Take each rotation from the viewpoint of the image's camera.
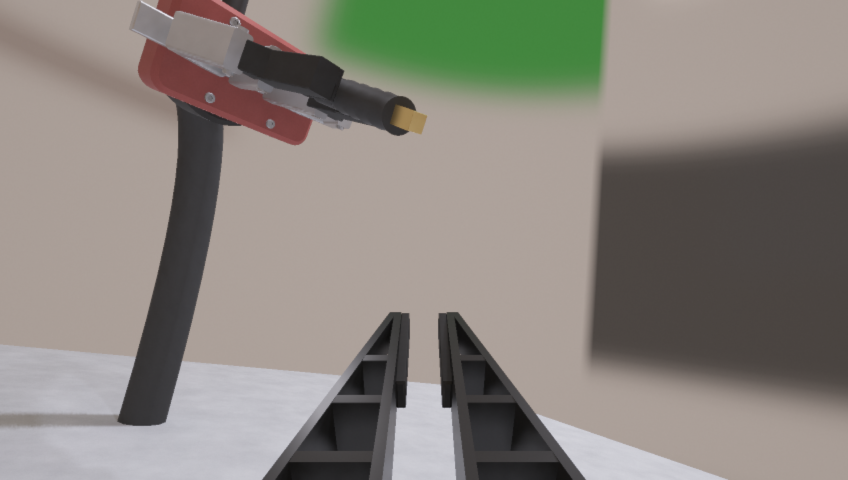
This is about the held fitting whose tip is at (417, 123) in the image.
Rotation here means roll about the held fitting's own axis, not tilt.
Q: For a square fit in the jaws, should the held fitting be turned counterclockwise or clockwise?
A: clockwise
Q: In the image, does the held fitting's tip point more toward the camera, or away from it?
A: toward
